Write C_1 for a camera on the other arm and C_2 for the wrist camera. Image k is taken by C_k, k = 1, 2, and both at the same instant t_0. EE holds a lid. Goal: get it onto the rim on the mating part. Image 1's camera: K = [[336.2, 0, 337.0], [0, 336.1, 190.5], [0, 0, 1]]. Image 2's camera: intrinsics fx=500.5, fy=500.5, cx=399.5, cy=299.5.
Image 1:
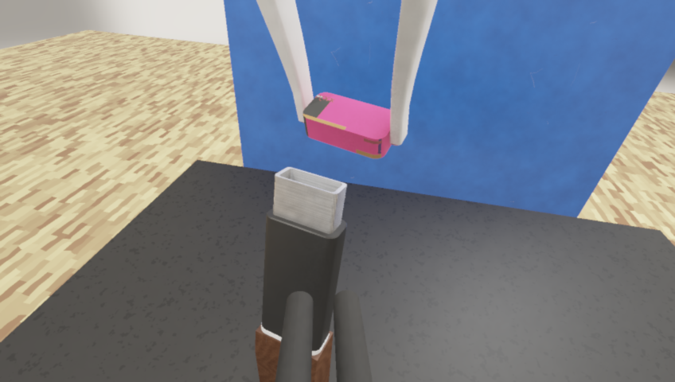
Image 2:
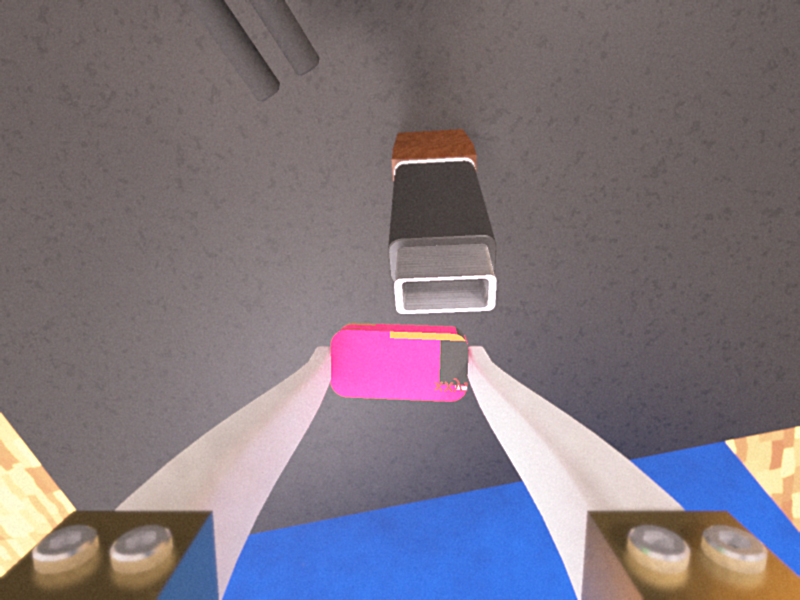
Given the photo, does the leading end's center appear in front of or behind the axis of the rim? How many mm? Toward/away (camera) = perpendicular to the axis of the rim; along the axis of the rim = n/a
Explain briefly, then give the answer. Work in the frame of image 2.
Image 2: leading end at (401, 355), rim at (445, 294)
Image 1: leading end at (349, 134), rim at (311, 179)
Let g be the gap along the axis, d the offset away from image 2's camera, and s the offset to the right in image 2
s ≈ -16.5 mm
In image 2 it looks 19.4 mm out along the axis: 0.57 g + 0.82 d + 0.06 s = 19.4
In image 1 it looks 24.9 mm out along the axis: 0.91 g + 0.37 d + 0.18 s = 24.9
Solving: g = 28.6 mm, d = 5.0 mm
So: 5.0 mm behind

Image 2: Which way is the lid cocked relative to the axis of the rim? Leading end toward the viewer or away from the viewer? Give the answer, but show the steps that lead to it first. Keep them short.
Leading end at (401, 355)
10 mm back along its center line: (399, 363)
If it were straight, that would be at (400, 376)
The difference has a component of 10.6 px toward the viewer
At about 2.28 px/mm, that's 10.6 / 2.28 = 4.6 mm
Its back end leans asin(4.6 / 10) = 27° that way, so its leading end points away from the viewer
So: away

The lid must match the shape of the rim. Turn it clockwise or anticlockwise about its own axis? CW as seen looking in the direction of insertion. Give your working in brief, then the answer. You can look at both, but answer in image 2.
Across its leading end, its midline runs from (338, 353) to (465, 358)
Matched to the rim, that would run from (338, 357) to (465, 354)
So it's rolled about 4° clockwise
So: anticlockwise

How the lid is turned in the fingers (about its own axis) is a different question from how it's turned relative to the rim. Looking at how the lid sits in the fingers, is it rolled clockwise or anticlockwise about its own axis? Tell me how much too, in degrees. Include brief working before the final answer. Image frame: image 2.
Across its leading end, its midline runs from (338, 353) to (465, 358)
Square in the fingers, that would run from (338, 354) to (465, 356)
So it's rolled about 1° clockwise
So: 1° clockwise
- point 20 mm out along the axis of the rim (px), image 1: (314, 144)
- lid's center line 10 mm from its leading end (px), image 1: (349, 118)
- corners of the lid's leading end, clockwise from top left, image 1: (323, 110), (398, 133), (381, 162), (302, 135)
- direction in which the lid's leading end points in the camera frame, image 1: [0.05, 0.62, 0.78]
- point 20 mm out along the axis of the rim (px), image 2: (448, 327)
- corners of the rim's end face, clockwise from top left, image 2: (394, 279), (496, 275), (494, 309), (397, 313)
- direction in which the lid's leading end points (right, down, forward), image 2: [0.06, -0.13, 0.99]
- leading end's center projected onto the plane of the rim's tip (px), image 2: (402, 307)
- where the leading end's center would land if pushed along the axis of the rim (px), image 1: (342, 184)
